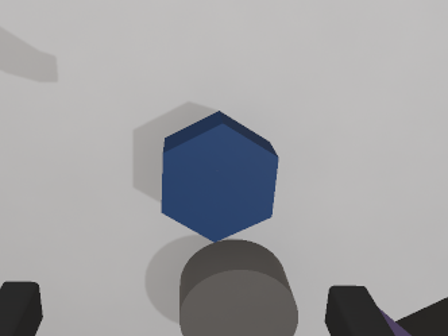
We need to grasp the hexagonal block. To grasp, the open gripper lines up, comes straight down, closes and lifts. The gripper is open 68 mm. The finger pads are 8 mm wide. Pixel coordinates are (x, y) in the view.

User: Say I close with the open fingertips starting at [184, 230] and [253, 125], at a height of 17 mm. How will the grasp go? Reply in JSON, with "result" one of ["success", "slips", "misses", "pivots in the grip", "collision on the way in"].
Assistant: {"result": "success"}
